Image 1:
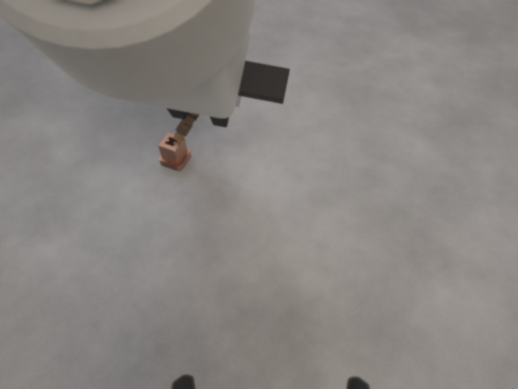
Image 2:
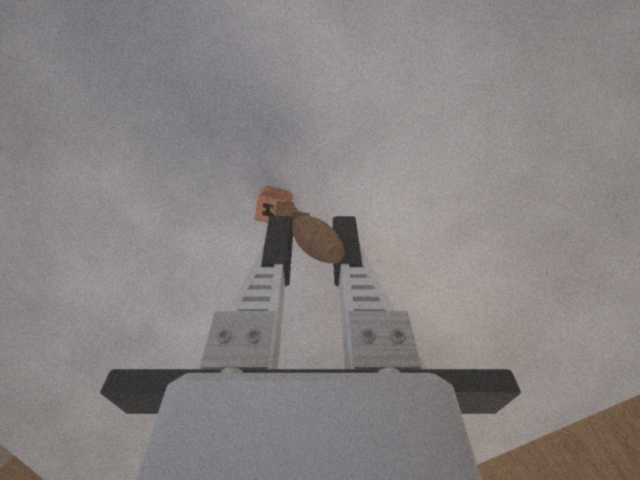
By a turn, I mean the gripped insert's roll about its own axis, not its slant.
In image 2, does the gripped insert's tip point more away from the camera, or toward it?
Away
